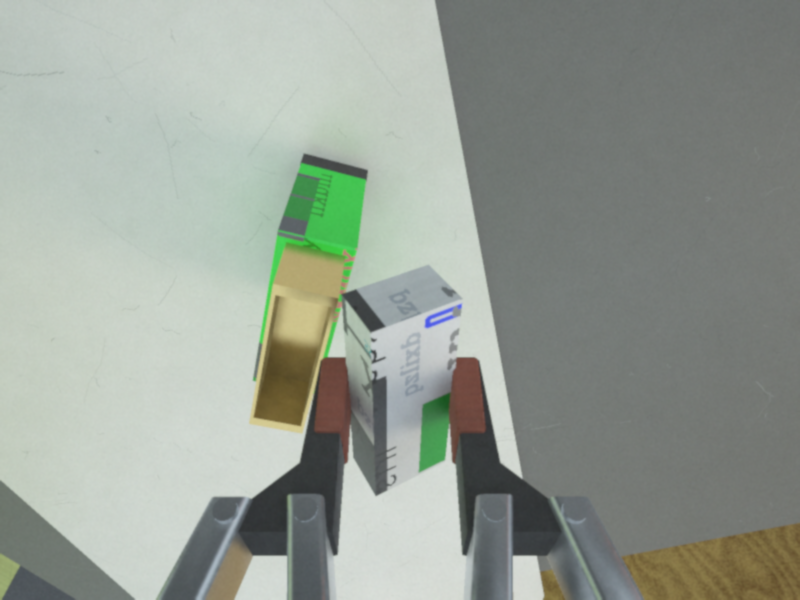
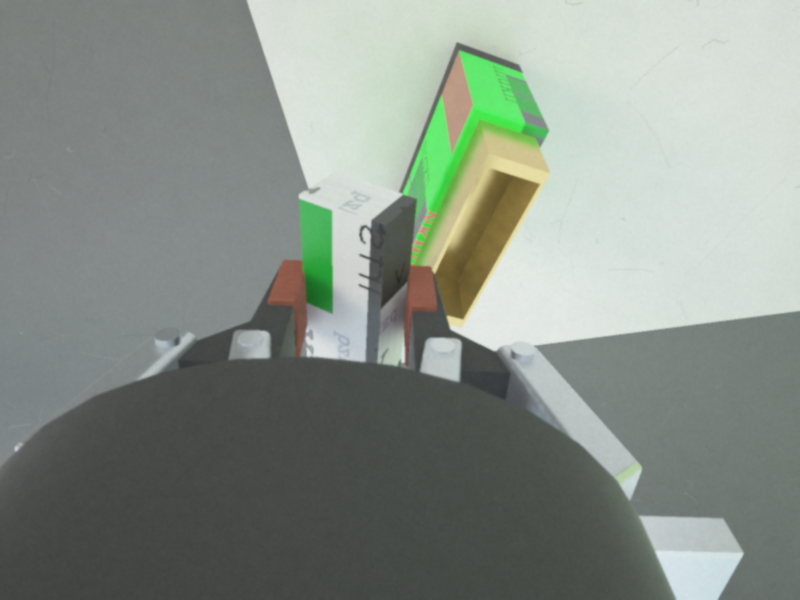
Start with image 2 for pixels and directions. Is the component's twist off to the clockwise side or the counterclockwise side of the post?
counterclockwise
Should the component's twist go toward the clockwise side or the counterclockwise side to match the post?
clockwise
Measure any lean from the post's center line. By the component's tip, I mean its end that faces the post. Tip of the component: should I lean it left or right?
Left.
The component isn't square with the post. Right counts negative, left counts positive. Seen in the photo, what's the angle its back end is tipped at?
29.3°
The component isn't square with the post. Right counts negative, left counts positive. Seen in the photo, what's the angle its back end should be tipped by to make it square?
-29.3°
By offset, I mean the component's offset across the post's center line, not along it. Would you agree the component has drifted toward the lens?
No
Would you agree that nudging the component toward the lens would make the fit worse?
No
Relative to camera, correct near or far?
Near
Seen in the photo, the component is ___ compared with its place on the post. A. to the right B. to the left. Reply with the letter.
B
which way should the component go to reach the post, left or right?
right
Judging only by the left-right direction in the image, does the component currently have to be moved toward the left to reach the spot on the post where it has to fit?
No
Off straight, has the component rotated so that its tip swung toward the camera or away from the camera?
Away from the camera
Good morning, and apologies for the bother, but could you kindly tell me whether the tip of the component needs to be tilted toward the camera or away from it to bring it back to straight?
Toward
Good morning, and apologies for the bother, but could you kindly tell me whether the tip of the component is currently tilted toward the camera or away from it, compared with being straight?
Away
